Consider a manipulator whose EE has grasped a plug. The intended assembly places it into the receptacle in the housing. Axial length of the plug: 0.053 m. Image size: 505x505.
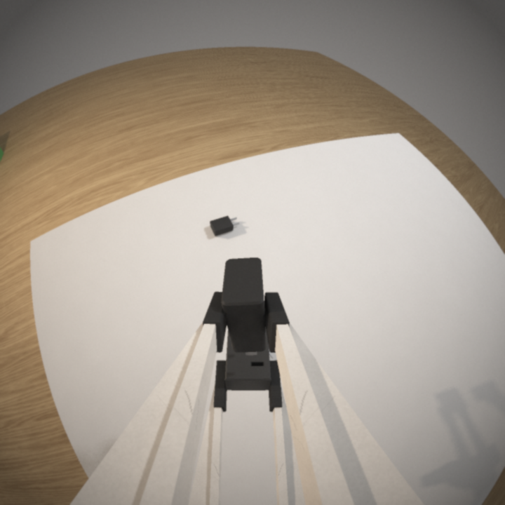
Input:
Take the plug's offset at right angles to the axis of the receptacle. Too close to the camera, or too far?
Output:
Too close.
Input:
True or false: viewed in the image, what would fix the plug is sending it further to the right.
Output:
True
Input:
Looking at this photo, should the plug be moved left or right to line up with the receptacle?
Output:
It should be moved right.
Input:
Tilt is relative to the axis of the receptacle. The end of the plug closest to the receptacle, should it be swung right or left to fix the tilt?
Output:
It should be swung left.
